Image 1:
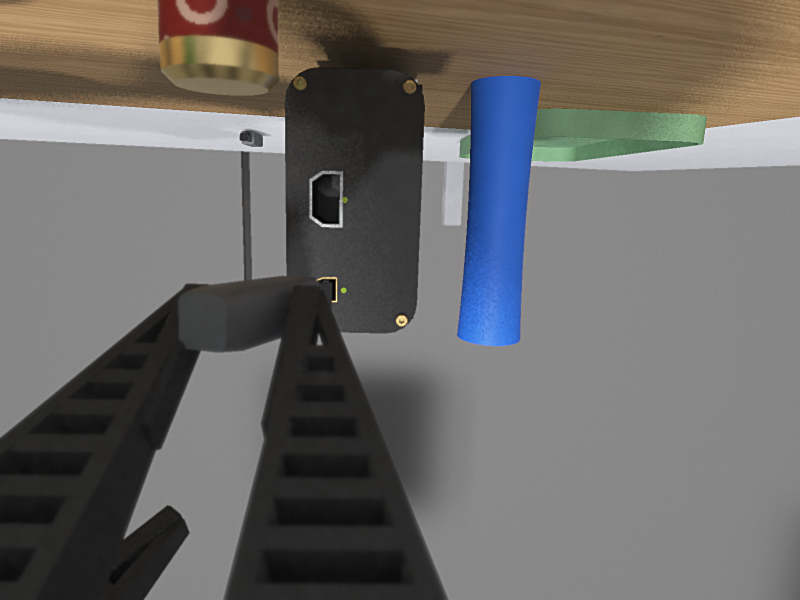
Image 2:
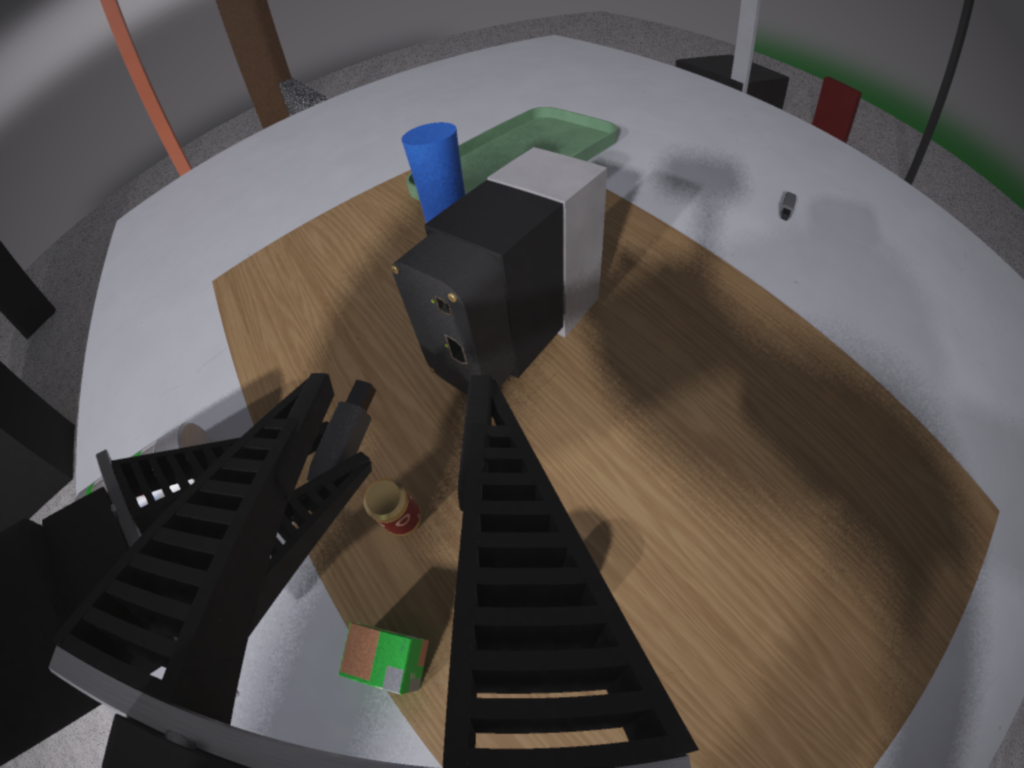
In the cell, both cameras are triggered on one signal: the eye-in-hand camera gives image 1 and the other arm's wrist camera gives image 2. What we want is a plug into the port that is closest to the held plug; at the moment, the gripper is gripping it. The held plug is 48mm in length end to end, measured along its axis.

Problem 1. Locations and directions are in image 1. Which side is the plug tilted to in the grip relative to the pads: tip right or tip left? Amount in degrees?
Right, 20.5°

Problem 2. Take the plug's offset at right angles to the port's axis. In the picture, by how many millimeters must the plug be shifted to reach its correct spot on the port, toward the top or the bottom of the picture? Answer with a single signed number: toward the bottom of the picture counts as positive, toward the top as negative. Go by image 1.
+7.1 mm

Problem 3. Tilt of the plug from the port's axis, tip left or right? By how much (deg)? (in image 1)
Right, 20.5°

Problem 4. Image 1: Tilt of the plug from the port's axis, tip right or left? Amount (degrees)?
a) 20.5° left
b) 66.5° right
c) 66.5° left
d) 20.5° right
d

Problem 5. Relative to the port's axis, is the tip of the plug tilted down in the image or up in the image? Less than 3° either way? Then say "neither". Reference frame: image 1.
Down

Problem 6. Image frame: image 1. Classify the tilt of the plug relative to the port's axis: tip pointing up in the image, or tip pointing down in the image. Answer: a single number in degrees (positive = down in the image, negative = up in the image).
+4.7

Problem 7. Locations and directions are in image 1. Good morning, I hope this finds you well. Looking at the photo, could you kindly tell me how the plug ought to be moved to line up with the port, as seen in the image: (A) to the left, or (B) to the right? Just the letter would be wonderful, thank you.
A
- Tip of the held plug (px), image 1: [320, 296]
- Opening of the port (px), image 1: [325, 289]
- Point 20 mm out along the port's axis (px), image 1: [318, 300]
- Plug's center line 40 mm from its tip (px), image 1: [227, 317]
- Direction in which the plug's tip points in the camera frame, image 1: [0.34, -0.10, 0.94]
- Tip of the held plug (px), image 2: [367, 385]
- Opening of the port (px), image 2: [443, 306]
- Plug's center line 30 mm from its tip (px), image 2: [338, 448]
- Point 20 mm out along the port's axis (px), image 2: [412, 335]
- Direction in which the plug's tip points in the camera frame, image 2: [0.28, -0.84, 0.46]
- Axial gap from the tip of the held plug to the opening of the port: 47.9 mm
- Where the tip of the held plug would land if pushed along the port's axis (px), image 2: [440, 314]
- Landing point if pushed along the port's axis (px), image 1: [336, 270]

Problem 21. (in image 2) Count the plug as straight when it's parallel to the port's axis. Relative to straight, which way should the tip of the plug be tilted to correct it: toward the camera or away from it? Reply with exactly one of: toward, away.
toward

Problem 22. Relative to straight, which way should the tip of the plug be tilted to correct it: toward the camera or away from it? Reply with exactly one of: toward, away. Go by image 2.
toward

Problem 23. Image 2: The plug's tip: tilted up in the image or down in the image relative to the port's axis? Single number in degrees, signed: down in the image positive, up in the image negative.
-18.4

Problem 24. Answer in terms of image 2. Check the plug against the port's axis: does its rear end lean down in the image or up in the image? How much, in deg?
Down, 18.4°
